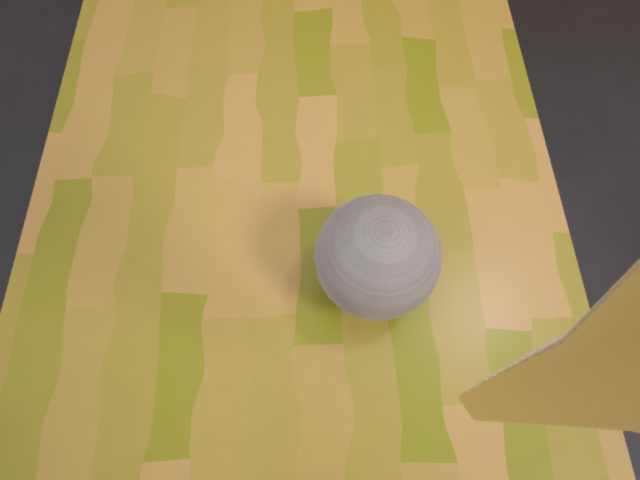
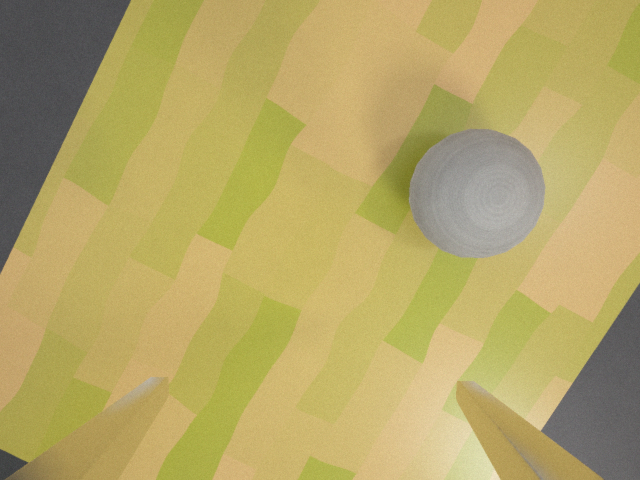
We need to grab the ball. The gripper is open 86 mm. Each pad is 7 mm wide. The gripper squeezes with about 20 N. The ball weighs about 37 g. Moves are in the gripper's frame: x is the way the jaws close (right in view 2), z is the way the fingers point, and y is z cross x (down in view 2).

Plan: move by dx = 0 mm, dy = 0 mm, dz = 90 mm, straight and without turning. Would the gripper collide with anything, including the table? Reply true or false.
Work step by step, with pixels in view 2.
Path of the gripper's tip: [313, 387] to [314, 304]
Height above the table: 72 mm to -18 mm
After 72 mm, a finger hits the table at [409, 311].
Answer: true
